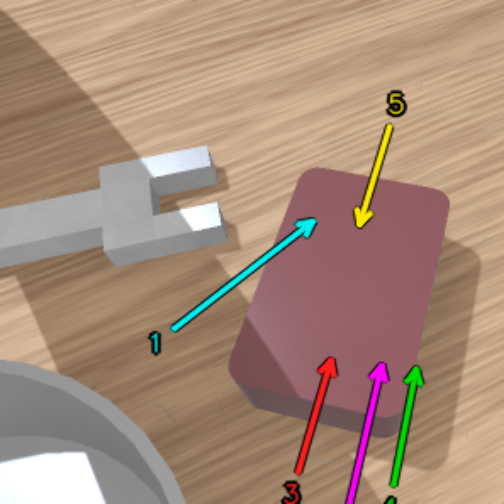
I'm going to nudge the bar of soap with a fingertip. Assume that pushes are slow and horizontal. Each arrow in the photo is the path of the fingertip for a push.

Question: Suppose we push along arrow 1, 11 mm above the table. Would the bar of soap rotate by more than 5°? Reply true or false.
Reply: true
